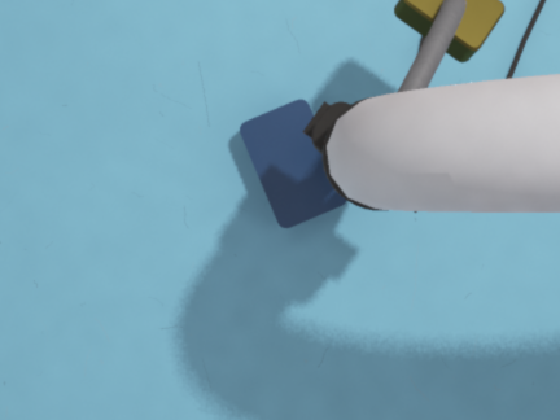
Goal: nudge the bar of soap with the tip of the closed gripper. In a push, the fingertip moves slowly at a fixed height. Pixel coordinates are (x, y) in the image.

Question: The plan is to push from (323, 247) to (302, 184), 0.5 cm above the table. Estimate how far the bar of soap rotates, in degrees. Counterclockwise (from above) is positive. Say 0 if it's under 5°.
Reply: 0
